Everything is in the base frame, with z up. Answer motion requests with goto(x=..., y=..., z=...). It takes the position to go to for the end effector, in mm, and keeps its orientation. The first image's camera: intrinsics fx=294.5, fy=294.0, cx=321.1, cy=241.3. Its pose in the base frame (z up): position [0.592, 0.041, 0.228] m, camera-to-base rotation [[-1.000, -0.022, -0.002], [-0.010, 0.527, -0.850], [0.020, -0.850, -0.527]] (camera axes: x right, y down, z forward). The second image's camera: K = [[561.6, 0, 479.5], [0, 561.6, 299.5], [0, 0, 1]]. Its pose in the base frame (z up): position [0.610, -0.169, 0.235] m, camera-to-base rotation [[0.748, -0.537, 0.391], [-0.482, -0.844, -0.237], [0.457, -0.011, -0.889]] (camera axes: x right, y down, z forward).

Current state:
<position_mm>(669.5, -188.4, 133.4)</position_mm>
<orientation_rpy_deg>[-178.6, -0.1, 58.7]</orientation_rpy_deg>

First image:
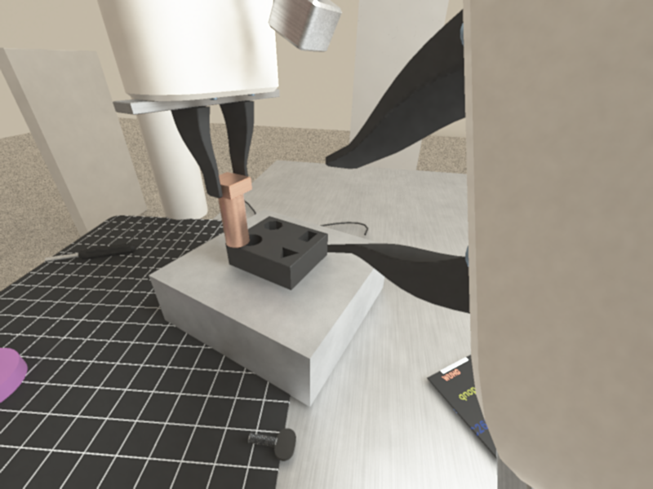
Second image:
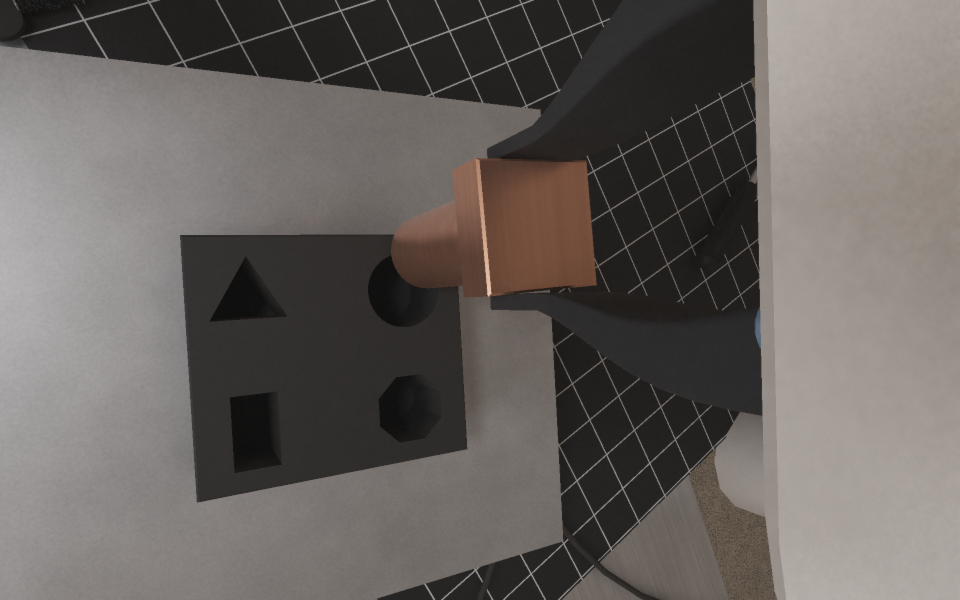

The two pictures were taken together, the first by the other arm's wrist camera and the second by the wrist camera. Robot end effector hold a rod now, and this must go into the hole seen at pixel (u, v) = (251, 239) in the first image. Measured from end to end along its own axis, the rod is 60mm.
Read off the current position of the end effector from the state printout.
(669.5, -188.4, 133.4)

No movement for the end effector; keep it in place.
goto(x=669.5, y=-188.4, z=133.4)
